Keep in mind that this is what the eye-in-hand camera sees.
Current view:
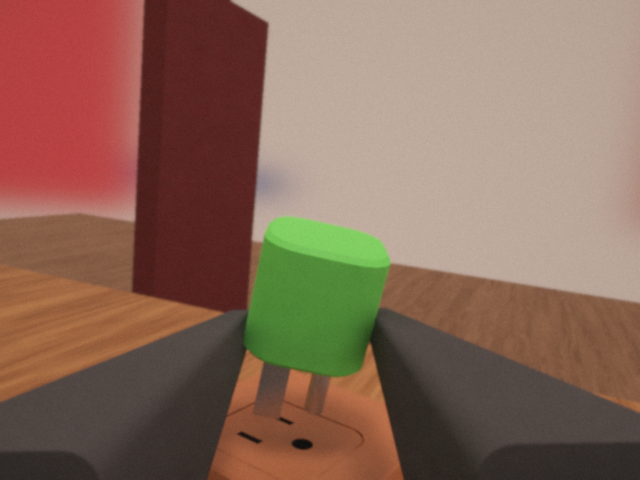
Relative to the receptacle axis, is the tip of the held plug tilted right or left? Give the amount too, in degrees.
7° left
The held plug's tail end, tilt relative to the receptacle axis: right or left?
Right
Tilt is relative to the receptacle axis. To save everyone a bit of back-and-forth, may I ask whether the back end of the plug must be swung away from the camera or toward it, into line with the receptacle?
Away
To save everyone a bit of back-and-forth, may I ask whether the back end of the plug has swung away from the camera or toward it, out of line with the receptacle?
Toward
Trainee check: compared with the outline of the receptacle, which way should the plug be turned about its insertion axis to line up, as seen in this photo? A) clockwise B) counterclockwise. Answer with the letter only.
A
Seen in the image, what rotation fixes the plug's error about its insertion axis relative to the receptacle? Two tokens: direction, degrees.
clockwise 34
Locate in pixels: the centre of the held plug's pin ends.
(289, 405)
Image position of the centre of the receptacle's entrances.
(282, 435)
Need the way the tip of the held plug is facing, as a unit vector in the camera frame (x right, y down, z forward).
[-0.22, 0.94, 0.26]
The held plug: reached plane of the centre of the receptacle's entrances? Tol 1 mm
No
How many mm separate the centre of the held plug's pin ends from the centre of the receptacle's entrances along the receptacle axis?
7.5 mm
